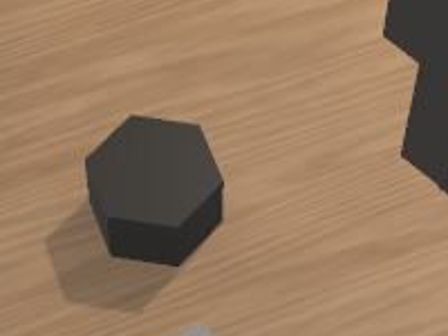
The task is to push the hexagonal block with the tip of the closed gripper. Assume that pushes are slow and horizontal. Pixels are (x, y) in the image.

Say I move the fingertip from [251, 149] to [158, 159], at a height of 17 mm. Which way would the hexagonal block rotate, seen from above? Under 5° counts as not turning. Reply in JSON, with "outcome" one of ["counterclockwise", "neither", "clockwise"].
{"outcome": "counterclockwise"}
